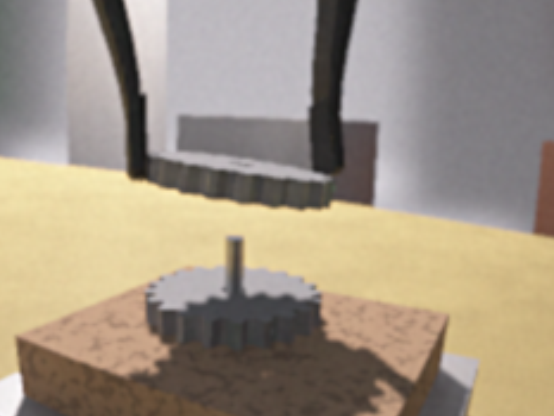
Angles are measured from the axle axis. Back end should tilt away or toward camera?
toward
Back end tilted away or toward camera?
away
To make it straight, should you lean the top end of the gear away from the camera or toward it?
toward
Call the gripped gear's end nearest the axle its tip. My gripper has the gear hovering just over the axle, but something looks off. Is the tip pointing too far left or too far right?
Too far left.
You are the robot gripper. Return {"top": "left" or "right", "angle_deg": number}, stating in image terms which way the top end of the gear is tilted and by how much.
{"top": "right", "angle_deg": 7.1}
